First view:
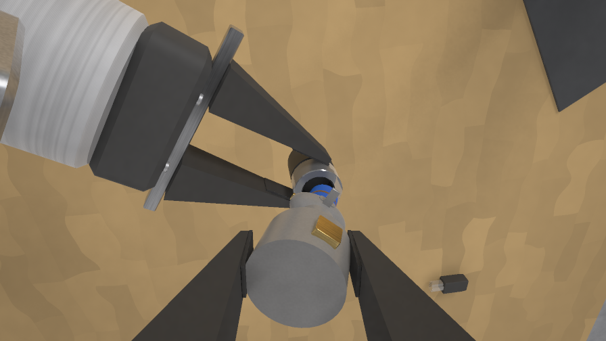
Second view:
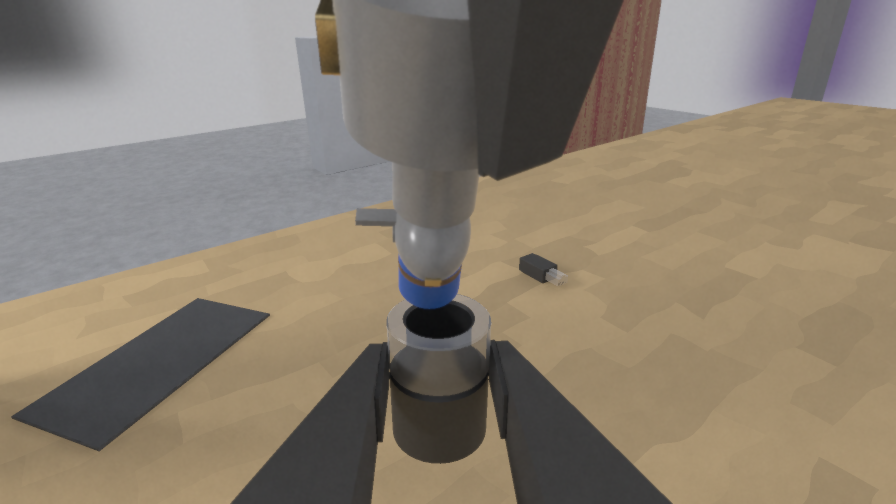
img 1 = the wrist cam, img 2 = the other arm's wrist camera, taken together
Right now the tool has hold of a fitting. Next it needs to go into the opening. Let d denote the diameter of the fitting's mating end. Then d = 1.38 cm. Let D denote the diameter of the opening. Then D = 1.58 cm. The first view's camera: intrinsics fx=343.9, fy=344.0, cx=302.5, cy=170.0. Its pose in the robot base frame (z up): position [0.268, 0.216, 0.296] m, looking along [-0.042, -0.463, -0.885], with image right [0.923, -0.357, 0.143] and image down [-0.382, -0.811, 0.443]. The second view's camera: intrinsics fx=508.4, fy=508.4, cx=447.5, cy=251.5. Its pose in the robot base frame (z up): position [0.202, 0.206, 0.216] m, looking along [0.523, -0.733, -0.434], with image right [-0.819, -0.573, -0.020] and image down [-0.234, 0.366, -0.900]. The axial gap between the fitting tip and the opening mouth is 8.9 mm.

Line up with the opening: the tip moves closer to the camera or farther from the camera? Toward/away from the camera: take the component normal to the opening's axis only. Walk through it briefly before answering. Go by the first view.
The first view: tip at (323, 197), opening at (318, 191)
The second view: tip at (428, 286), opening at (438, 317)
Let g be the gap along the axis, d the offset away from the first view's camera, and s the offset to the right in the first view
s ≈ 1.5 mm
In the first view it looks 3.3 mm out along the axis: 0.54 g + 0.84 d - 0.01 s = 3.3
In the second view it looks 7.2 mm out along the axis: 0.84 g + 0.42 d + 0.35 s = 7.2
Solving: g = 8.8 mm, d = -1.7 mm
Answer: Farther

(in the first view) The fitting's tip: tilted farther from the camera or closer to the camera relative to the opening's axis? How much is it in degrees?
13° farther

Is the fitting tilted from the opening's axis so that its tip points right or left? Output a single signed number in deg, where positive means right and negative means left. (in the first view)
+15

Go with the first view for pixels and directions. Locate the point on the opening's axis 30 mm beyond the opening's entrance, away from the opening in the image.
(330, 228)

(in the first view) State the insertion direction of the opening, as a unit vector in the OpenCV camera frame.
[-0.13, -0.46, 0.88]

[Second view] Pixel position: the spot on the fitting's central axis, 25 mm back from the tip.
(434, 202)

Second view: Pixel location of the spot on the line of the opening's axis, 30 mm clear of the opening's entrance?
(438, 198)

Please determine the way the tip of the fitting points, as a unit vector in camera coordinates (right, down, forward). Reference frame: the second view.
[-0.07, 0.70, 0.71]

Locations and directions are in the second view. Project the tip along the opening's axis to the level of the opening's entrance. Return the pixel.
(429, 318)

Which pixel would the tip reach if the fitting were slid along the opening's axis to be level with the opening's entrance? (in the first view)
(320, 188)
